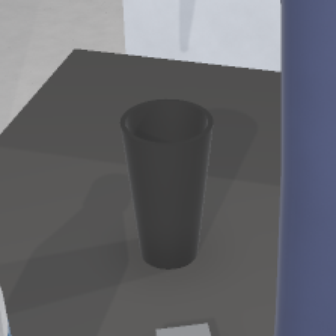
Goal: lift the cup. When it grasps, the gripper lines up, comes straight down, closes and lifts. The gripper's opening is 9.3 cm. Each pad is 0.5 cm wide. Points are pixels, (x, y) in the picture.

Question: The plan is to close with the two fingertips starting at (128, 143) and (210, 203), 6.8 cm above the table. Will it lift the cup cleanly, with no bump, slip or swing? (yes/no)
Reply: yes
